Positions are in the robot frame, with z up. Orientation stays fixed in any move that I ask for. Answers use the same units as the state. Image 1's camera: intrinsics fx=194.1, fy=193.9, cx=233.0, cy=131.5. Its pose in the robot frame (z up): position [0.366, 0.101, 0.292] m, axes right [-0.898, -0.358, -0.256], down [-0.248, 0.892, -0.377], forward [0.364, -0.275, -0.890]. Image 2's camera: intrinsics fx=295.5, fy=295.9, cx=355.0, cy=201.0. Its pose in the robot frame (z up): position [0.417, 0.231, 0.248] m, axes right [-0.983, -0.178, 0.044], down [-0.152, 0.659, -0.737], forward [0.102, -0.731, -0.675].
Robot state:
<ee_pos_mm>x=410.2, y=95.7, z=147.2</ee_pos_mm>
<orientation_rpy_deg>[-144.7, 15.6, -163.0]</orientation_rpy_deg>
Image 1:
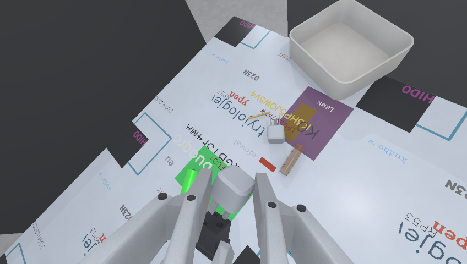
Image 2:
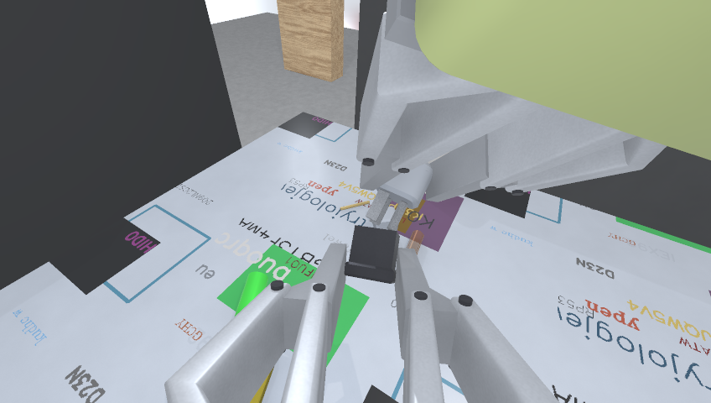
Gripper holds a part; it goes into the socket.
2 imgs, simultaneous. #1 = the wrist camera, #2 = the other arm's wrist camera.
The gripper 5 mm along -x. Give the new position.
x=405.2, y=95.7, z=147.2
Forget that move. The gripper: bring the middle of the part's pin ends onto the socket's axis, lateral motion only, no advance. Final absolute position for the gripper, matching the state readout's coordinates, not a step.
x=411.0, y=99.3, z=152.4
